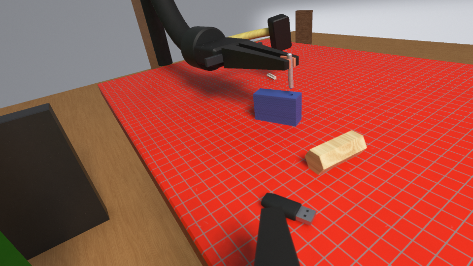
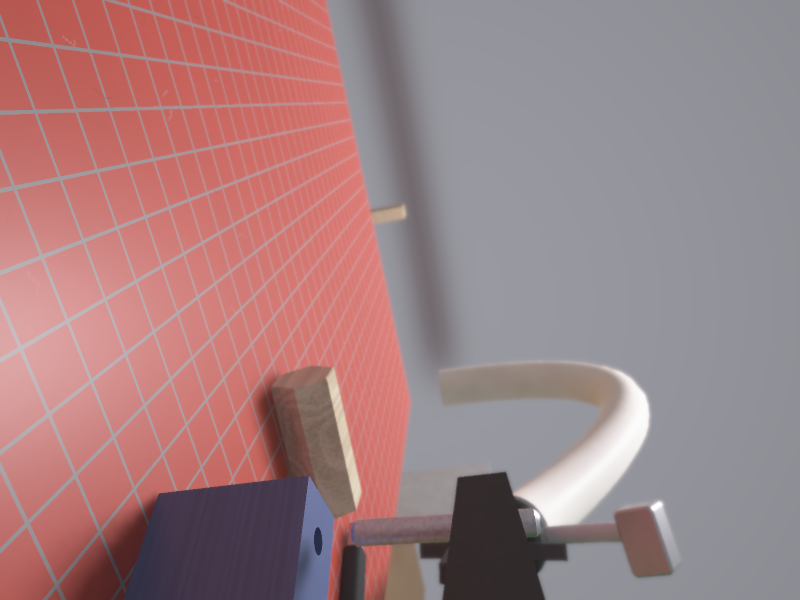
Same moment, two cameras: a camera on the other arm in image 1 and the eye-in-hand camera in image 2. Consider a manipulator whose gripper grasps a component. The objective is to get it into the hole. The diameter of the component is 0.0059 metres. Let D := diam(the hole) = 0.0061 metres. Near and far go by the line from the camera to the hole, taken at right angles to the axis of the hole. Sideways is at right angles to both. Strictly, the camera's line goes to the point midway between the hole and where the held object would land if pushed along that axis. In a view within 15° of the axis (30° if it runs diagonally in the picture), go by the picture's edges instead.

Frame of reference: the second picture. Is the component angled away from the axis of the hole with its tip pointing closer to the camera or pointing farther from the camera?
Closer

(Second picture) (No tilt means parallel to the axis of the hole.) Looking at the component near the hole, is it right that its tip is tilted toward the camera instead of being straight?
Yes

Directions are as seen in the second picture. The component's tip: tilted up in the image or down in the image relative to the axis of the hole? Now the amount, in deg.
Up, 2°

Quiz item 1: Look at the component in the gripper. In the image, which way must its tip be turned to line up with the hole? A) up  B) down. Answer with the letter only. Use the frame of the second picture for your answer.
B

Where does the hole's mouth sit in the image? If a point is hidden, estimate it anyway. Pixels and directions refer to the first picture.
(290, 94)

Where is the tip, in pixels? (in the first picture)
(291, 87)

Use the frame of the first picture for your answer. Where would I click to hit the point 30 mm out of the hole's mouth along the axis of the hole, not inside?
(290, 71)

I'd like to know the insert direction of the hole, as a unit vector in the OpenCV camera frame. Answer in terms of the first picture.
[0.12, 0.86, 0.50]

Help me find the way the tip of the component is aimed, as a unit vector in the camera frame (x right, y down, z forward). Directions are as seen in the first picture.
[0.16, 0.83, 0.53]

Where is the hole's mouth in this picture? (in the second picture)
(318, 541)

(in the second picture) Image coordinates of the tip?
(352, 533)

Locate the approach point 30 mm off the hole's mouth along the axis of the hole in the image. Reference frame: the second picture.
(446, 528)

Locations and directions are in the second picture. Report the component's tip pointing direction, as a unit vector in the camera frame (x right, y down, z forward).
[-0.99, 0.10, 0.11]

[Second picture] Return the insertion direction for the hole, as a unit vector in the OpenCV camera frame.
[-0.98, 0.16, 0.14]

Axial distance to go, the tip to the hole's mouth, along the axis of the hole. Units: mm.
8.5 mm

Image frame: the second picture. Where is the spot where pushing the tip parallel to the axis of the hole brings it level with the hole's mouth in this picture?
(317, 536)

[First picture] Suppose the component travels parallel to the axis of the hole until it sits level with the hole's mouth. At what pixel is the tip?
(291, 94)
